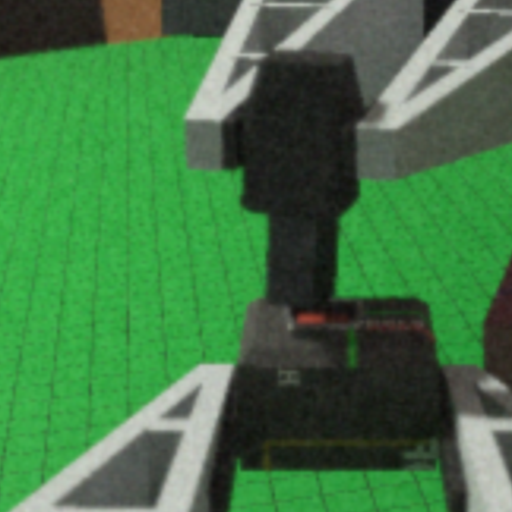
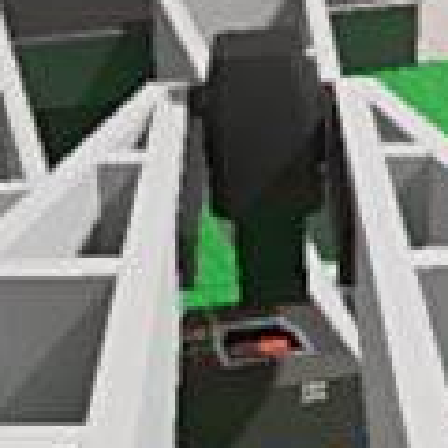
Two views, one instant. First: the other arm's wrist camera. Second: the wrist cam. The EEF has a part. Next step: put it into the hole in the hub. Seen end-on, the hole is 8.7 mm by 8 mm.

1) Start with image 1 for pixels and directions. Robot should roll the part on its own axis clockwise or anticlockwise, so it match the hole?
anticlockwise
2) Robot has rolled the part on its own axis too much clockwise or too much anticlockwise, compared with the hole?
clockwise
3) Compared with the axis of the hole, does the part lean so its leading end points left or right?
Left
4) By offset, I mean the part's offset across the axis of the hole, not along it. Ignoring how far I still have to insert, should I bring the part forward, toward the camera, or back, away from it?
I should bring it back.
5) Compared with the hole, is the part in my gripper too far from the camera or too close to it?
It's too close to the camera.
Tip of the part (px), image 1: [297, 298]
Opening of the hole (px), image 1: [323, 312]
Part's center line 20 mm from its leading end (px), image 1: [303, 141]
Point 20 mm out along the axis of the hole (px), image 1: [322, 161]
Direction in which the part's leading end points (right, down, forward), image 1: [-0.04, 0.94, 0.34]
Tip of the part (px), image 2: [275, 294]
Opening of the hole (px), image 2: [259, 340]
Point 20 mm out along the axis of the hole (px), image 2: [252, 173]
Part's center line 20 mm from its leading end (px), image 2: [262, 130]
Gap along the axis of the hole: 3.5 mm
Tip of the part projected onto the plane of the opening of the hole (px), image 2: [276, 322]
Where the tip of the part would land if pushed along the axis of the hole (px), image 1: [298, 324]
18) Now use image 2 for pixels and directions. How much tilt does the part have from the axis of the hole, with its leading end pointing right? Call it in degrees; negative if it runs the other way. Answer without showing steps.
2.0
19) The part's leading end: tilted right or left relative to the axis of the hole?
Right
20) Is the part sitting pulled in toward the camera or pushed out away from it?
Pushed out away from the camera, 4.7 mm.
